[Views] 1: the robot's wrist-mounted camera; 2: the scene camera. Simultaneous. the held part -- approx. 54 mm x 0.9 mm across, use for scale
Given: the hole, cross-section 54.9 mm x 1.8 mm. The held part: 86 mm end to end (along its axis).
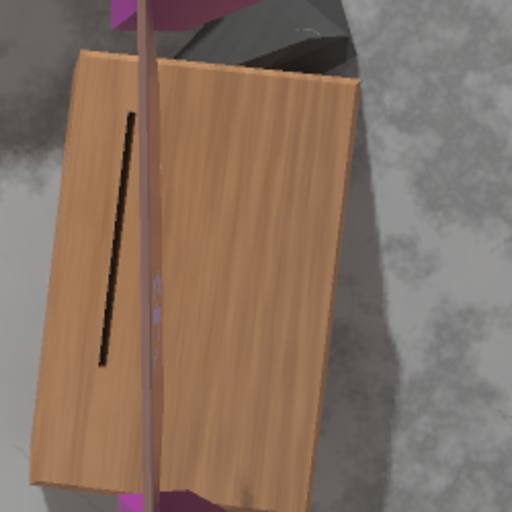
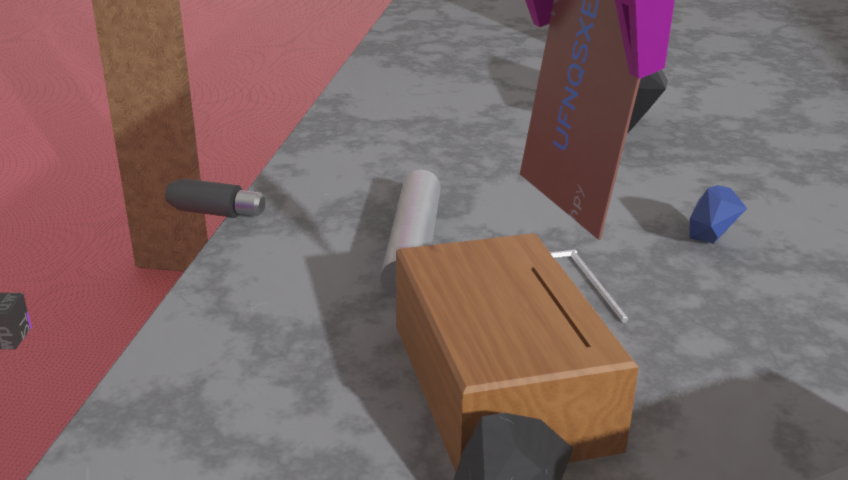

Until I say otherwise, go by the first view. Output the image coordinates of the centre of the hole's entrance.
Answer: (117, 239)
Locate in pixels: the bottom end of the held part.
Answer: (159, 247)
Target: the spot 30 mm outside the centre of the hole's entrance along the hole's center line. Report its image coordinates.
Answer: (131, 242)
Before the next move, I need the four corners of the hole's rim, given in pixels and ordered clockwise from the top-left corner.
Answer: (127, 114), (135, 115), (106, 365), (98, 364)
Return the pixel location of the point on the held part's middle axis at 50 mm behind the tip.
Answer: (153, 260)
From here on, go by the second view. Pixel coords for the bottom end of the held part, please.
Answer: (557, 205)
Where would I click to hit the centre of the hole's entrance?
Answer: (557, 304)
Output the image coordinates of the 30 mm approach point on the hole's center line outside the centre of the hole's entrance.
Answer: (565, 230)
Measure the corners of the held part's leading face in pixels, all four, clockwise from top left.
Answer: (521, 176), (523, 176), (598, 238), (595, 238)
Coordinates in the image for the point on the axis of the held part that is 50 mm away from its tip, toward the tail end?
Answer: (589, 59)
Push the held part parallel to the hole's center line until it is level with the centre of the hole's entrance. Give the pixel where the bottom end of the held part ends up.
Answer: (548, 305)
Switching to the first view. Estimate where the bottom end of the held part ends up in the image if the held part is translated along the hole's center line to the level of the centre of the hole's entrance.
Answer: (134, 242)
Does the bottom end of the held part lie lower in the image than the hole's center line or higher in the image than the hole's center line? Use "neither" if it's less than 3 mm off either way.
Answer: neither
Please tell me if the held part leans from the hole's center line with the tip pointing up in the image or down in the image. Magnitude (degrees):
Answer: Up, 1°
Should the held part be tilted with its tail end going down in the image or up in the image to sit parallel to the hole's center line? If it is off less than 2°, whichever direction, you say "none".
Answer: none
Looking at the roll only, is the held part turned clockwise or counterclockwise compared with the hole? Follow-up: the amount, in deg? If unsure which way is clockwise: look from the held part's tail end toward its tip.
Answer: Counterclockwise, 7°
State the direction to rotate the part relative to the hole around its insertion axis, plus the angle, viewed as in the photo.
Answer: clockwise, 7°
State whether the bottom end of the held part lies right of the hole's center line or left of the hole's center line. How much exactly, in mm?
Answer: Right, 3.7 mm
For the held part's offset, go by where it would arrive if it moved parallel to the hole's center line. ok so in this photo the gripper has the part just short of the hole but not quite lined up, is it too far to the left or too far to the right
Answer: too far to the right
